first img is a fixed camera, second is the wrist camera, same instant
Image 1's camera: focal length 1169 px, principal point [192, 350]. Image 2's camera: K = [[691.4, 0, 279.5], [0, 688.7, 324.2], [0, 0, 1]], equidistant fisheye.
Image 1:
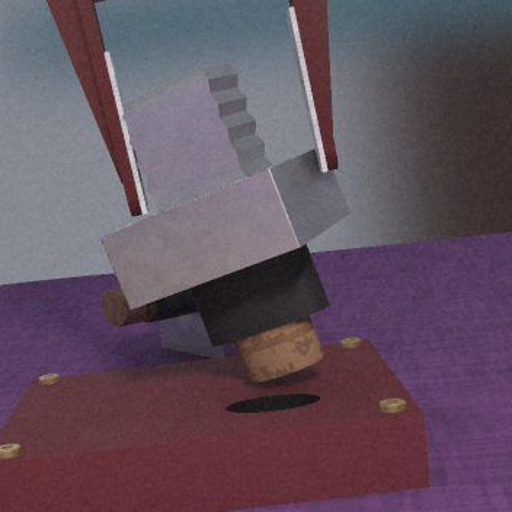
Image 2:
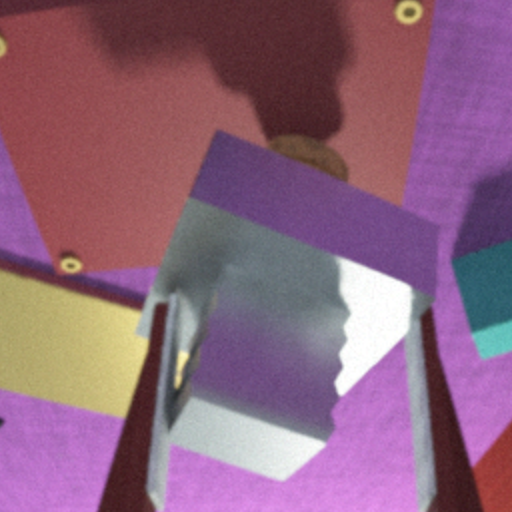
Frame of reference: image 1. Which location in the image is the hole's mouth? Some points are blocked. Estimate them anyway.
[272, 403]
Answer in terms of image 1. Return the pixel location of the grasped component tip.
[287, 369]
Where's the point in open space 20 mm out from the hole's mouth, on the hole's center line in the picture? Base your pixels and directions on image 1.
[262, 315]
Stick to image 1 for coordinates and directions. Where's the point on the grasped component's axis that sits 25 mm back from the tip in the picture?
[248, 271]
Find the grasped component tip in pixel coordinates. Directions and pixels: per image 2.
[308, 159]
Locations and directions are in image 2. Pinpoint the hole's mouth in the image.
[285, 197]
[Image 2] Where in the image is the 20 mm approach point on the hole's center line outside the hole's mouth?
[293, 260]
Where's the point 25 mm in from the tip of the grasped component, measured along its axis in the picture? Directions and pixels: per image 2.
[289, 237]
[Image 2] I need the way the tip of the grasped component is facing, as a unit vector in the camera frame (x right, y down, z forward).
[0.18, -0.79, 0.59]
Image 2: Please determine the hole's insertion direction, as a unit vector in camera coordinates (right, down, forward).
[-0.09, -0.83, 0.56]
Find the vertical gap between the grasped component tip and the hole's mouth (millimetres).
3.8 mm
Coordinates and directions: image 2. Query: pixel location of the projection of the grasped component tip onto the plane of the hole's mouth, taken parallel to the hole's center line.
[306, 148]
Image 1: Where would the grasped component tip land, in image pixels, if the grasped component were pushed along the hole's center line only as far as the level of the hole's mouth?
[289, 384]
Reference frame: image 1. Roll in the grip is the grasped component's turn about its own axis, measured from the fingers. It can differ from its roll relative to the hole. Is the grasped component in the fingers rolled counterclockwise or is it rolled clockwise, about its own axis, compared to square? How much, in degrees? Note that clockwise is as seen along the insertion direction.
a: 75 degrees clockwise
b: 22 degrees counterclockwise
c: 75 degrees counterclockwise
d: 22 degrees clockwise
d
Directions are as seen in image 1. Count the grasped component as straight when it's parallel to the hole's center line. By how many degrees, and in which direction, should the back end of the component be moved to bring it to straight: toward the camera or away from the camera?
2°, toward the camera
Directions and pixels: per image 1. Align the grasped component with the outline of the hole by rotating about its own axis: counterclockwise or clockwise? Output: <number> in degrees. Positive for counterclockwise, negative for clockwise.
22
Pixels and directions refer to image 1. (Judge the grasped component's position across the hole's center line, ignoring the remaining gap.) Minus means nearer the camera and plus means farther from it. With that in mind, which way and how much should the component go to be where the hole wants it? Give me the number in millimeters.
-15.9 mm
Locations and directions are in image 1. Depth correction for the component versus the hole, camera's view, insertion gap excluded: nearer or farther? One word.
nearer
